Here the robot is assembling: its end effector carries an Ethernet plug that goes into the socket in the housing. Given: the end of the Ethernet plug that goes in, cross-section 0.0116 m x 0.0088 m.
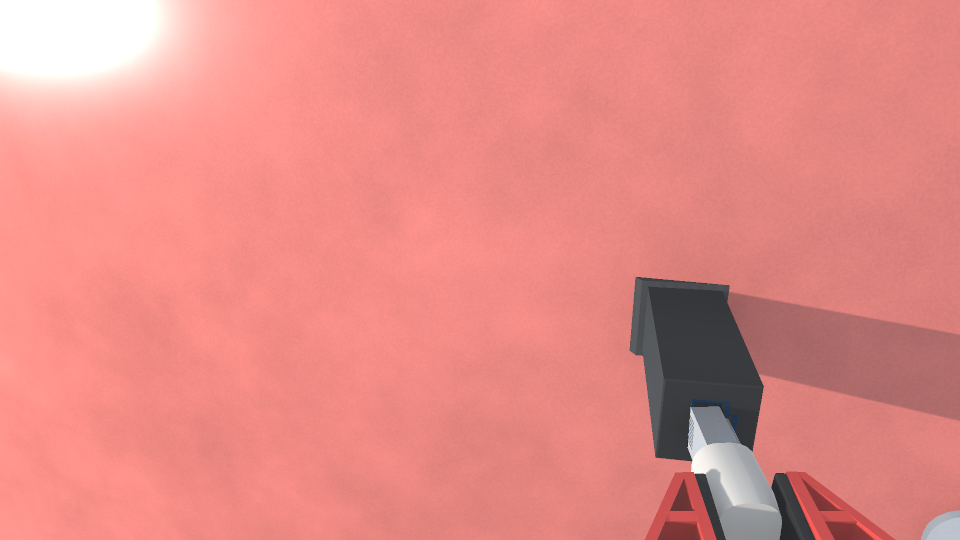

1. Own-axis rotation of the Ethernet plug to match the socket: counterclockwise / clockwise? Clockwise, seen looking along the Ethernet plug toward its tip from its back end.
clockwise

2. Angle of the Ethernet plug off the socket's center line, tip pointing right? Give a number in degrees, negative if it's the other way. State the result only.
-6

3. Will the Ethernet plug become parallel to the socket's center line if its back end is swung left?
yes

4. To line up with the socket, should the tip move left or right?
right
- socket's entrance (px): x=707, y=424
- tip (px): x=703, y=426
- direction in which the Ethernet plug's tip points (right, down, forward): [0.06, -0.36, 0.93]
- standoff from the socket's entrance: 0.8 mm
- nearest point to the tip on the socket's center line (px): x=708, y=426
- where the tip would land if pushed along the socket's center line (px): x=702, y=424
